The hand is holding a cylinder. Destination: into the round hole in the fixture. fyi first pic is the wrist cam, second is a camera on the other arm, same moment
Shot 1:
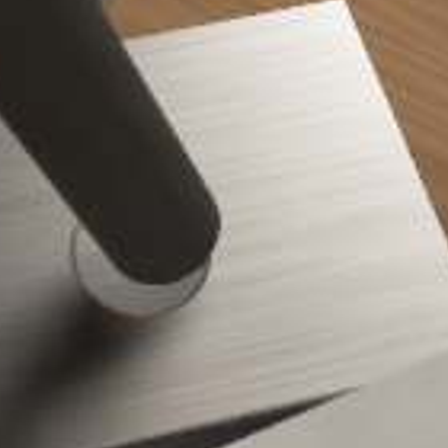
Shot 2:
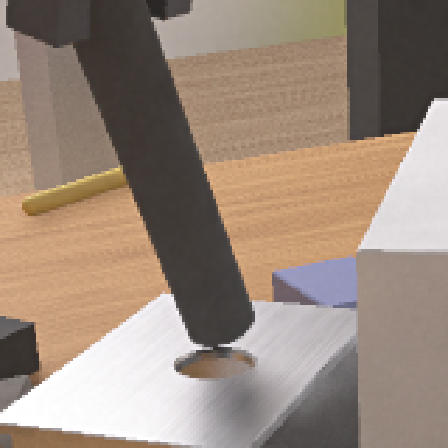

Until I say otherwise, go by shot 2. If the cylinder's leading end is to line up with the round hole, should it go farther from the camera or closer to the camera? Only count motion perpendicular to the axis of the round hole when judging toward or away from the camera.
Closer
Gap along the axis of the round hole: 8.0 mm
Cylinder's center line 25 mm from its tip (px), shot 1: (102, 140)
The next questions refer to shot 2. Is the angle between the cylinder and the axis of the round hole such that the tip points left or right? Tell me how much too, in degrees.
14° right
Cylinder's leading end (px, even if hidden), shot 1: (163, 230)
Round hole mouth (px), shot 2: (214, 362)
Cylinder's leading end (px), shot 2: (222, 326)
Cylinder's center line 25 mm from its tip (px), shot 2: (187, 234)
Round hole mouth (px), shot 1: (140, 250)
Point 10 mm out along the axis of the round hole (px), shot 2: (211, 320)
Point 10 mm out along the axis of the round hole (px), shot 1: (145, 217)
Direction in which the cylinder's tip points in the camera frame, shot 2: [0.29, 0.67, 0.68]
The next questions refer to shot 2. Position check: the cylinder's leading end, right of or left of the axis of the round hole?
Right
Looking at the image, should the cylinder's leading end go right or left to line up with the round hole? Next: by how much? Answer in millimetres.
2.2 mm left
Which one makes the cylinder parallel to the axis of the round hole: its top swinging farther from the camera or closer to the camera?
Farther
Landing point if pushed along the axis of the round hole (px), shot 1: (158, 257)
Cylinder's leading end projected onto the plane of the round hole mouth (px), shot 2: (224, 360)
